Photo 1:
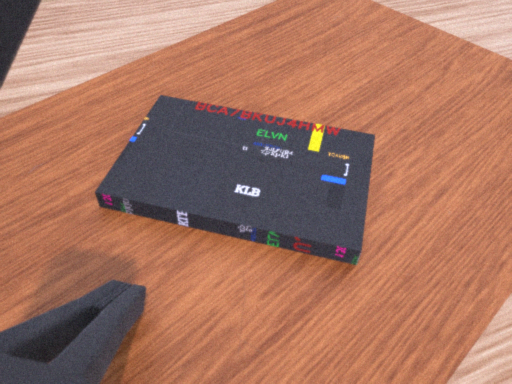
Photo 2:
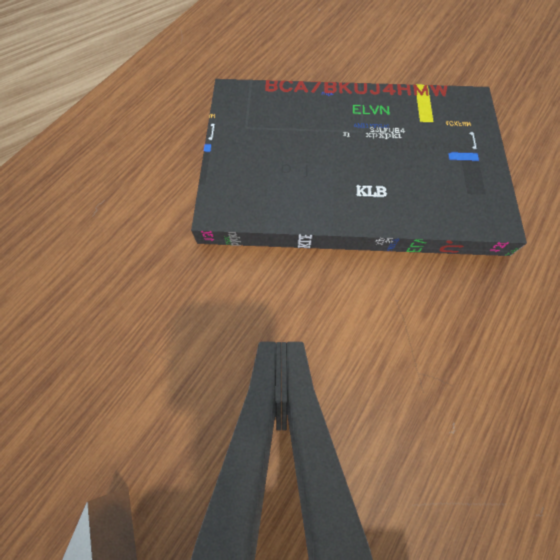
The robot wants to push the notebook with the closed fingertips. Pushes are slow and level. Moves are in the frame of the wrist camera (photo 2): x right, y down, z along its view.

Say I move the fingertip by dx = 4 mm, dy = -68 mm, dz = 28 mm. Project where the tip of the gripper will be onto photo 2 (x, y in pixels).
(289, 198)

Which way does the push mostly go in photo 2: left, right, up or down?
up

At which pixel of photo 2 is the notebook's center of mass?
(351, 160)

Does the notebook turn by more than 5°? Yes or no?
Yes
